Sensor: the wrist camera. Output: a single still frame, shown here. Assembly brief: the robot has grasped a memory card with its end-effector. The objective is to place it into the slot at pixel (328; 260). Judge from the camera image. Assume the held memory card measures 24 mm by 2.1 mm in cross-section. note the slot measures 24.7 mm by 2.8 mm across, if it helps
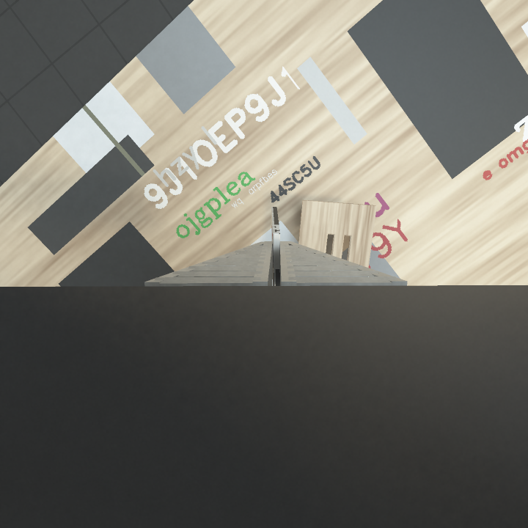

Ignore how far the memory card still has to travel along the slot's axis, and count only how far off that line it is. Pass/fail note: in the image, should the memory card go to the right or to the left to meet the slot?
To the right
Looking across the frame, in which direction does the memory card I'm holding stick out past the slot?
To the left.
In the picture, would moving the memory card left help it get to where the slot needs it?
No
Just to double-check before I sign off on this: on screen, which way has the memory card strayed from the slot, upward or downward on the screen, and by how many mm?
Upward, 17.1 mm
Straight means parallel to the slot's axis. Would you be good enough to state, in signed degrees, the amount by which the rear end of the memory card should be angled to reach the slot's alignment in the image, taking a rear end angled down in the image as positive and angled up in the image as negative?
-8°
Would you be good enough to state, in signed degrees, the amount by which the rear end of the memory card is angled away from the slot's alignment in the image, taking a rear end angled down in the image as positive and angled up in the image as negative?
+8°
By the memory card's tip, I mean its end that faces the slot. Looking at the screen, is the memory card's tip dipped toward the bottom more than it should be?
No
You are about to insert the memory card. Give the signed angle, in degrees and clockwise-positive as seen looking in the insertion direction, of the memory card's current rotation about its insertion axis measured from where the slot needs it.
-5°
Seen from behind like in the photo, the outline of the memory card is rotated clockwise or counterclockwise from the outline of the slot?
counterclockwise
